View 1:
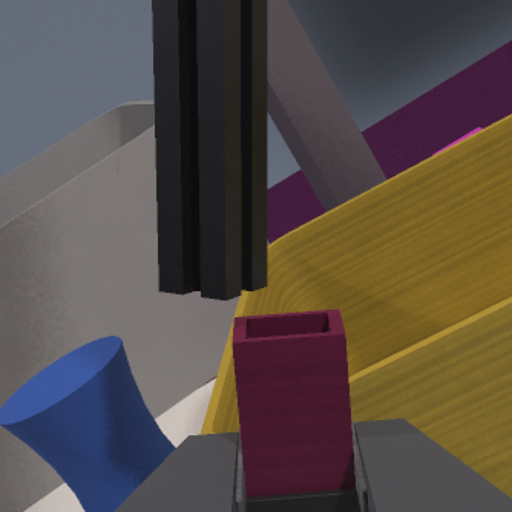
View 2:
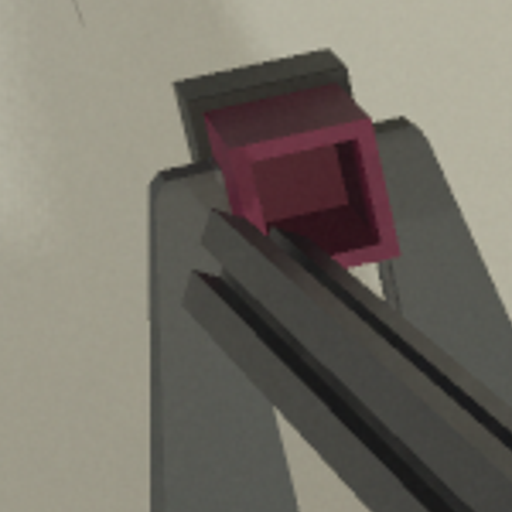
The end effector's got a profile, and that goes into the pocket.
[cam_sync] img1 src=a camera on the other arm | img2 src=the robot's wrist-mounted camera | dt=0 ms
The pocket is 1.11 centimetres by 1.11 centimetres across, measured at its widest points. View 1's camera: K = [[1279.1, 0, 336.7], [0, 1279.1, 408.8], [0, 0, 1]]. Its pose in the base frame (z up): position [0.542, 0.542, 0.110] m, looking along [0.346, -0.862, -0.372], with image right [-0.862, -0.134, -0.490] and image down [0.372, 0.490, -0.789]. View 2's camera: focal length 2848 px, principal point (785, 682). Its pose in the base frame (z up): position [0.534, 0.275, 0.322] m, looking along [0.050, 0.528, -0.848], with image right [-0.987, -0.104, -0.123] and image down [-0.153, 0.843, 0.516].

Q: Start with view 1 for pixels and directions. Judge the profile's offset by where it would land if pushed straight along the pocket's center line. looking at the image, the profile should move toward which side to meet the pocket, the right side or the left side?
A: the right side

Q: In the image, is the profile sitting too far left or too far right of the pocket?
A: Left

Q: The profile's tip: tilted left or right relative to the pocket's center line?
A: Left

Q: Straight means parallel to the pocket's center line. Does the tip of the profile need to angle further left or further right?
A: Further right

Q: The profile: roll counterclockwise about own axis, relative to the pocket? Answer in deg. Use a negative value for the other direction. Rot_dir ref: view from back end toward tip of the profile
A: -31

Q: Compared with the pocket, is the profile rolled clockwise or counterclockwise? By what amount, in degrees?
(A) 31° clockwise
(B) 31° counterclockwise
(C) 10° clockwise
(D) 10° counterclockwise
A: A

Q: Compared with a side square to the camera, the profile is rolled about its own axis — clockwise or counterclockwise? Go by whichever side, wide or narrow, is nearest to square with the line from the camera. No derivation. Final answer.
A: Clockwise

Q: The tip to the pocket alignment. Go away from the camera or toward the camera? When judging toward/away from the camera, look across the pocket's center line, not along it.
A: Away

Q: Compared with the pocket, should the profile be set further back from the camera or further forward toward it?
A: Further back
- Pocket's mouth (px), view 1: (287, 325)
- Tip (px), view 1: (213, 289)
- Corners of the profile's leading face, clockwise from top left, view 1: (158, 291), (202, 278), (267, 286), (225, 300)
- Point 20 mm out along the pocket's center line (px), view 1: (275, 173)
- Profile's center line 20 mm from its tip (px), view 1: (211, 130)
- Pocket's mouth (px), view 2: (316, 203)
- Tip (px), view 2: (244, 270)
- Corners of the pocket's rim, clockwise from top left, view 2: (250, 162), (358, 138), (381, 243), (275, 268)
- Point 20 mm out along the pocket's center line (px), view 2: (350, 246)
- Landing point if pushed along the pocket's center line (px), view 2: (235, 256)
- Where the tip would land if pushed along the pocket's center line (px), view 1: (218, 336)

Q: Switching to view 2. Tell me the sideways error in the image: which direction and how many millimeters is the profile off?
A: Left, 8.4 mm

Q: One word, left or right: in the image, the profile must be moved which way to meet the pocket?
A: right
